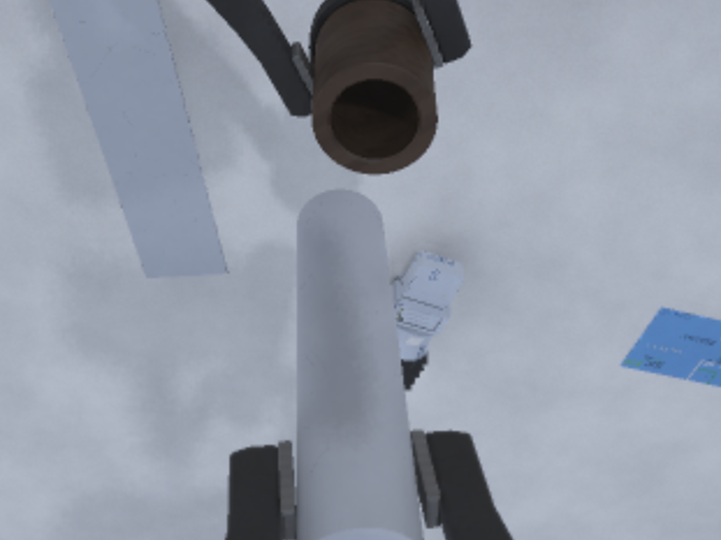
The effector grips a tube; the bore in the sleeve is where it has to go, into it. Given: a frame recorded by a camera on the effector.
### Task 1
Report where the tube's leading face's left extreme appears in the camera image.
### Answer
[296, 228]
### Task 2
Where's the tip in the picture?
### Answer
[340, 228]
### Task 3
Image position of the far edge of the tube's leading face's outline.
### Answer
[341, 264]
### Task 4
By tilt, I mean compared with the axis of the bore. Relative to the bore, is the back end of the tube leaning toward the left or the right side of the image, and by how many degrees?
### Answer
Toward the right side, 3 degrees
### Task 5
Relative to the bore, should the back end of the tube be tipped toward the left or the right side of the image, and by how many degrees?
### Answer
Toward the left side, 3 degrees
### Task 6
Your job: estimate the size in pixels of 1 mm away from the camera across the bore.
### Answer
4.0
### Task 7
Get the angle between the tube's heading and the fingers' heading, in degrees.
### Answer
9
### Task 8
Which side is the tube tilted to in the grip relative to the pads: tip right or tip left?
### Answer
right
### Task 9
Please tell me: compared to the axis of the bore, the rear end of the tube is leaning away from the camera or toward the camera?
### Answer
toward
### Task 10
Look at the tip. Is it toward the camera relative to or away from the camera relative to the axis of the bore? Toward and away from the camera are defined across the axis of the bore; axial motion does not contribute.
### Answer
away
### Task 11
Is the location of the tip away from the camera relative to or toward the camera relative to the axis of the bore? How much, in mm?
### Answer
6.1 mm away
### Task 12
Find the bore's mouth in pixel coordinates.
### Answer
[374, 122]
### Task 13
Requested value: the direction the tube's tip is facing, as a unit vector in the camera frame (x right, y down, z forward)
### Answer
[-0.09, -0.70, 0.71]
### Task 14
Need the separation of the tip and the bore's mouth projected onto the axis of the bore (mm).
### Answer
28.8
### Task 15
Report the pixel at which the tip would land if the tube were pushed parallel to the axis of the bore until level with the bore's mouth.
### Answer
[341, 146]
